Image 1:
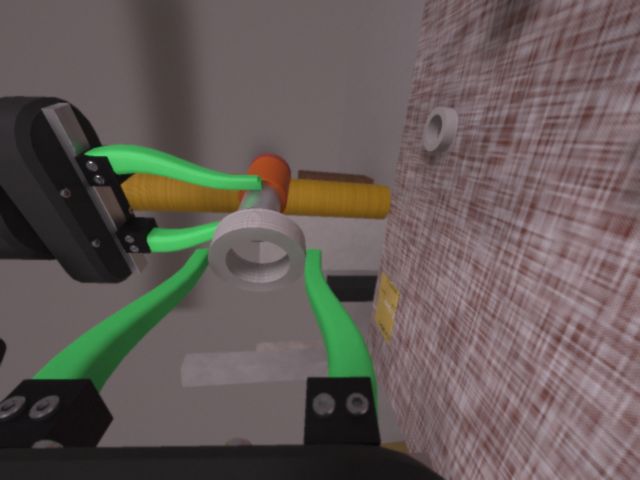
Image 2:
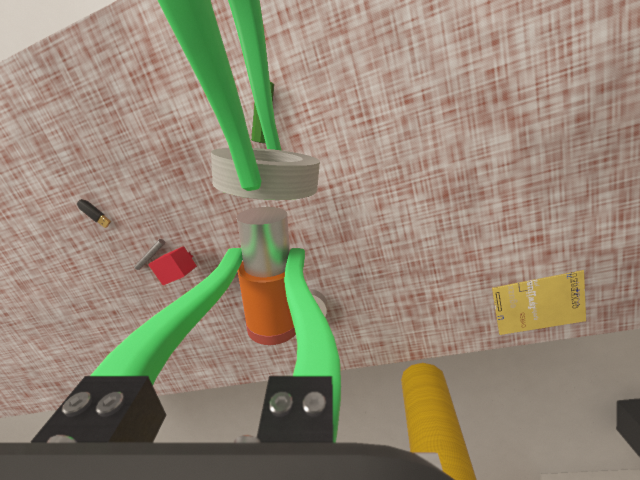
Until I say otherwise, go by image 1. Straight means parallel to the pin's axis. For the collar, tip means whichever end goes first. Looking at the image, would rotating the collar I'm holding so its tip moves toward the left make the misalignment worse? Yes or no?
Yes
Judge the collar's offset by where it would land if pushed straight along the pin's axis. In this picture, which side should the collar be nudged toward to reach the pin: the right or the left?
It should be nudged toward the left.
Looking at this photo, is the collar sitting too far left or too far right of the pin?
It's sitting too far right.
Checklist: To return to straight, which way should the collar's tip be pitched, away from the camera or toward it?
The tip should be pitched 5.1° away from the camera.
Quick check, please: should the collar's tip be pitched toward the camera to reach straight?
No
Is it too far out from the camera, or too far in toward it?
Too far out from the camera, 1.1 mm.
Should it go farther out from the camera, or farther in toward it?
Farther in toward the camera, 1.1 mm.
